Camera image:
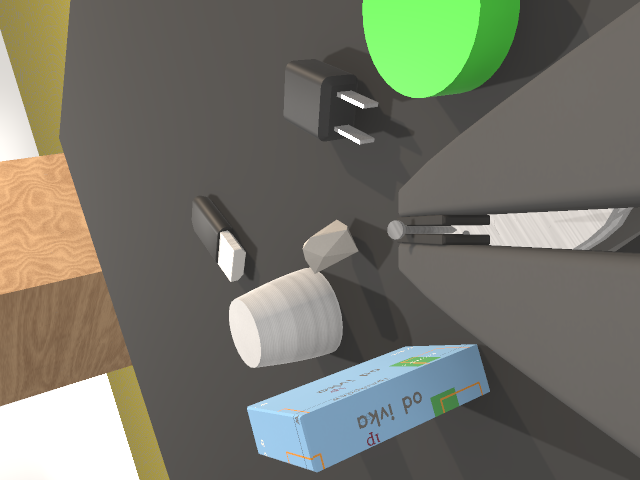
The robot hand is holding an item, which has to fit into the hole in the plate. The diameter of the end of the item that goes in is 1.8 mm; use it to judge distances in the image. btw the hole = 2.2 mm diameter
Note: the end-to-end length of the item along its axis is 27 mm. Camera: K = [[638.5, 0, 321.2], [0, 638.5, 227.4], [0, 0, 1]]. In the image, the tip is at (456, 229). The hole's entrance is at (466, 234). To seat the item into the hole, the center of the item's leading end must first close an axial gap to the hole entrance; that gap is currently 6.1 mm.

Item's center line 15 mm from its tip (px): (424, 229)
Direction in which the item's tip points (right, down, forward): [0.65, 0.00, 0.76]
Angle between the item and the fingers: 53 degrees
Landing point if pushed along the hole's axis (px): (468, 229)

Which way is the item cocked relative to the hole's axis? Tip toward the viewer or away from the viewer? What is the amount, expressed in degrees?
0 degrees
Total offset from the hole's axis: 0.1 cm
